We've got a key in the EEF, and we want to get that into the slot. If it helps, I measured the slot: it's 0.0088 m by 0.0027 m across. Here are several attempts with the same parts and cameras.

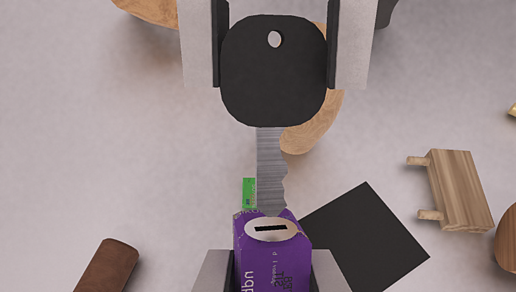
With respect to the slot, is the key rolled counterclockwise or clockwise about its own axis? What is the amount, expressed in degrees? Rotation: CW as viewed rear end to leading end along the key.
0°
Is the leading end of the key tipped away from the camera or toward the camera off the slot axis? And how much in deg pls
0°
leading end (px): x=271, y=215
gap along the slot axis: 3.8 mm

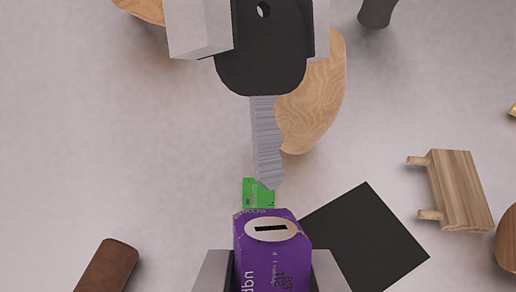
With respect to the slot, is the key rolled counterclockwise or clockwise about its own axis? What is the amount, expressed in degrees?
counterclockwise, 24°
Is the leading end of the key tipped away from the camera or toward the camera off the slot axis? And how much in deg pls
toward, 8°
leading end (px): x=271, y=188
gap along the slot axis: 11.4 mm

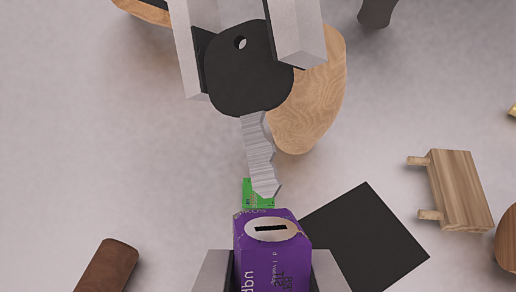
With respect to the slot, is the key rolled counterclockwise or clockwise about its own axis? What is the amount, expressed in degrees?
clockwise, 32°
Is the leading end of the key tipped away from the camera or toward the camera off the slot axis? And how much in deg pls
toward, 19°
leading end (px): x=269, y=197
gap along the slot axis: 7.0 mm

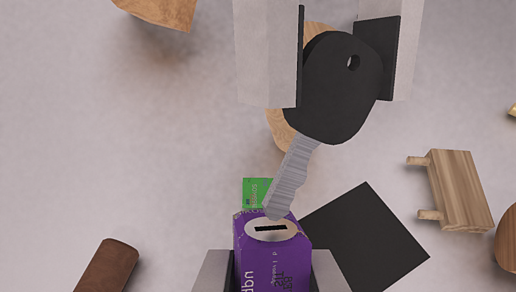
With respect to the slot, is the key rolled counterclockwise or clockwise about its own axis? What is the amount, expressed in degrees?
counterclockwise, 19°
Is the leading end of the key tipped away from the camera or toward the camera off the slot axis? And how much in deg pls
toward, 4°
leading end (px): x=270, y=218
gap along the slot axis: 2.9 mm

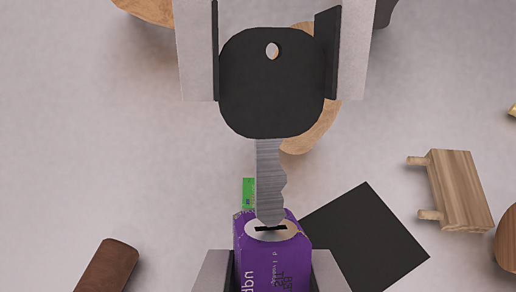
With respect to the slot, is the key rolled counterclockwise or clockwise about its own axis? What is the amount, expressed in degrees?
counterclockwise, 2°
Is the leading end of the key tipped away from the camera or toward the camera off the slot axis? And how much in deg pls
away, 1°
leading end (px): x=271, y=224
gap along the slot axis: 1.0 mm
